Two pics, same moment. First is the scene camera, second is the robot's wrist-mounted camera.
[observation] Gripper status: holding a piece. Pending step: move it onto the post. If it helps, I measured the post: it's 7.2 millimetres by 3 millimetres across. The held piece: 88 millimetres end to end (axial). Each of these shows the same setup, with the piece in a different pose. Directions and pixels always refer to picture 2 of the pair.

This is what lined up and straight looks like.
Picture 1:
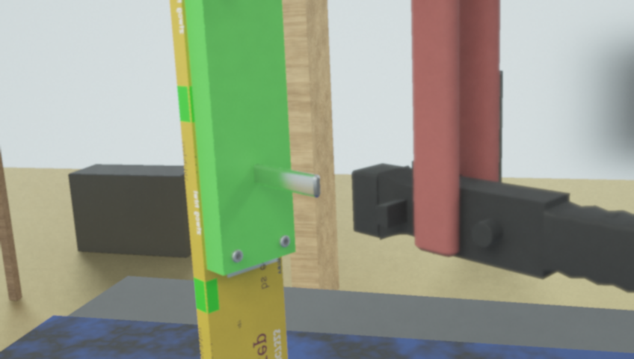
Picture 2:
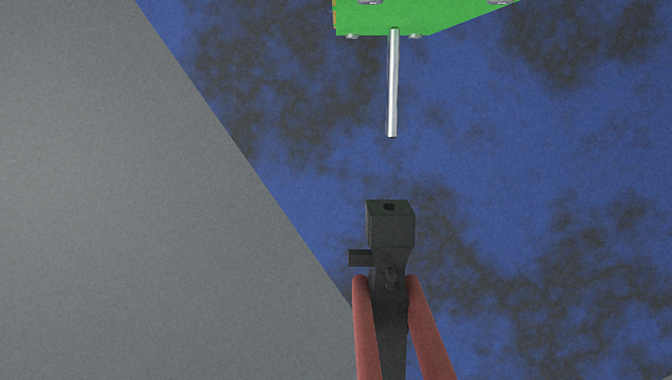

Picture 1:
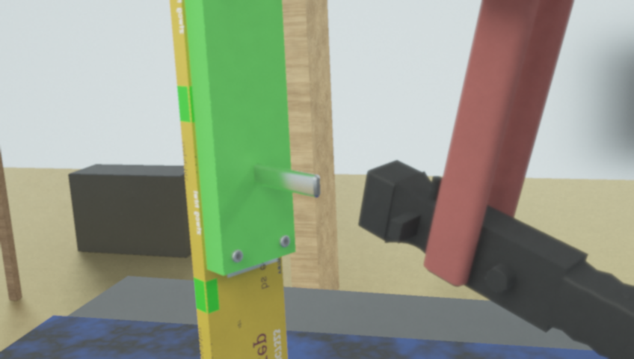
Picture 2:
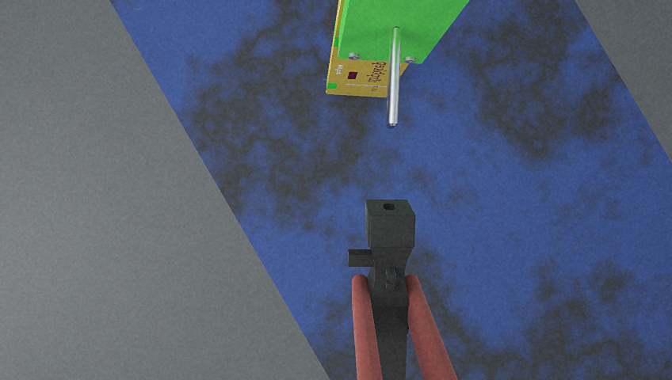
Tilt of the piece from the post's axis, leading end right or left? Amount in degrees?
Left, 0.9°
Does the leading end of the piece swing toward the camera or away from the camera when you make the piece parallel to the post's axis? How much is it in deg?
Away, 16.8°
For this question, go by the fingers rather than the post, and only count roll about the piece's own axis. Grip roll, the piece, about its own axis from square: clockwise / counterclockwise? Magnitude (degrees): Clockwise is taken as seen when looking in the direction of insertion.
0.0°

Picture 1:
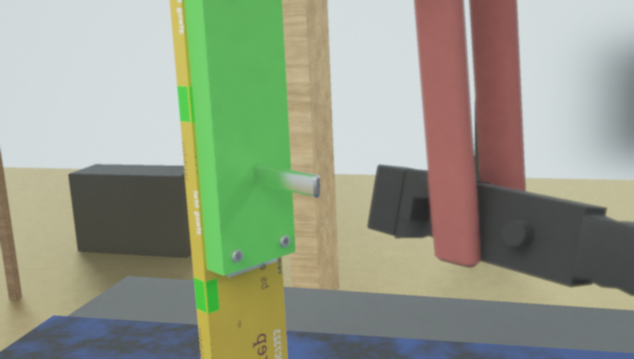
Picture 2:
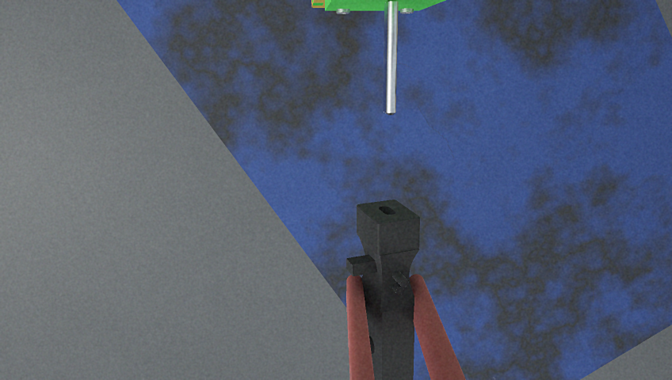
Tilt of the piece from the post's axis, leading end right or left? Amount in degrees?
Left, 0.7°
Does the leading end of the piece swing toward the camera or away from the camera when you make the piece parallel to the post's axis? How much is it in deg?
Away, 2.5°
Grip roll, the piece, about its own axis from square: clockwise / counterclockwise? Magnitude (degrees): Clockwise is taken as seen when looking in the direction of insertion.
Clockwise, 18.3°
